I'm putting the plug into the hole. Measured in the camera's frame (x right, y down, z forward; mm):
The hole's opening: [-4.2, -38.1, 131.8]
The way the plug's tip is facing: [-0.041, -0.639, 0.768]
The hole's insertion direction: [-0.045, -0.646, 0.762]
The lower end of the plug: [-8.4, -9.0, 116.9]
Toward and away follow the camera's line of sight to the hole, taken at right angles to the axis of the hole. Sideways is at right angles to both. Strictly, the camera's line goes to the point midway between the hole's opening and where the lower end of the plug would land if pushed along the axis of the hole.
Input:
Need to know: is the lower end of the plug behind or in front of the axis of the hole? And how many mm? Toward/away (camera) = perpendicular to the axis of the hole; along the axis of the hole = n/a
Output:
behind, 13 mm
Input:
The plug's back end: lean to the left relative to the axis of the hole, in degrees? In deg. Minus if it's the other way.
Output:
0
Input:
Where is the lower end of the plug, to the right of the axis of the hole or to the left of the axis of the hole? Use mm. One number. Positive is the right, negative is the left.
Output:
-5
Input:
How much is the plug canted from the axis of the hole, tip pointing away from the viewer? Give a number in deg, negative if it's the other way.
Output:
+1
